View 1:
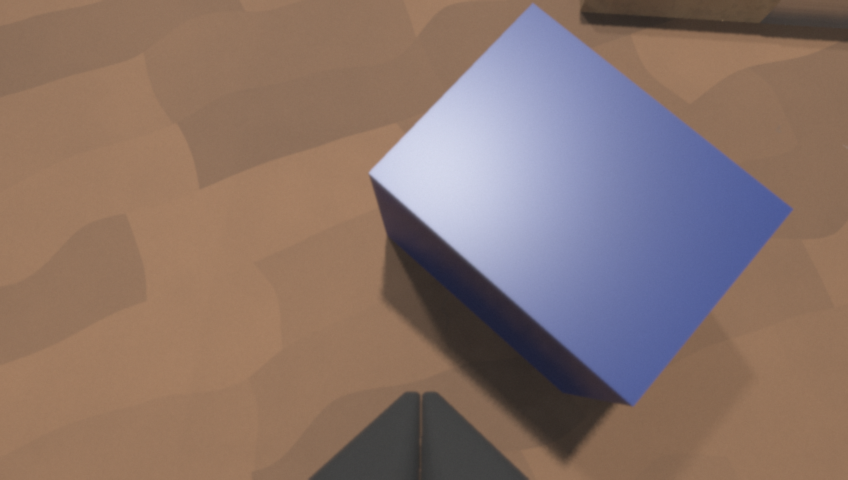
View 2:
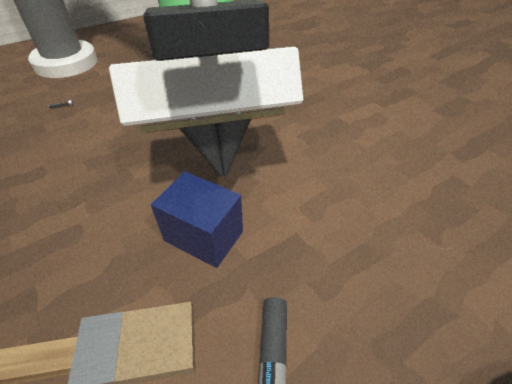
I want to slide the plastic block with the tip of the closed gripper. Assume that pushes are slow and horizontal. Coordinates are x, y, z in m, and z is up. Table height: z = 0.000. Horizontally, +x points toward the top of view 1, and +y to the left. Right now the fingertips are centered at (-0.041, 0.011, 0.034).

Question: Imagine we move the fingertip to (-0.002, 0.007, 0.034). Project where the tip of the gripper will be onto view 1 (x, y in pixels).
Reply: (445, 180)

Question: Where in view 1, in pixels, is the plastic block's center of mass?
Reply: (549, 224)

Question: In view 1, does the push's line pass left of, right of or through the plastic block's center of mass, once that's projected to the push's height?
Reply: Left of it

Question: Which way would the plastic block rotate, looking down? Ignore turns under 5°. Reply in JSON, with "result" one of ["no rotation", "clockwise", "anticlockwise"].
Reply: {"result": "clockwise"}

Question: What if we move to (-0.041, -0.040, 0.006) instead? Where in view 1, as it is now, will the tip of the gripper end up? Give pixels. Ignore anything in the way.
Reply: (662, 400)
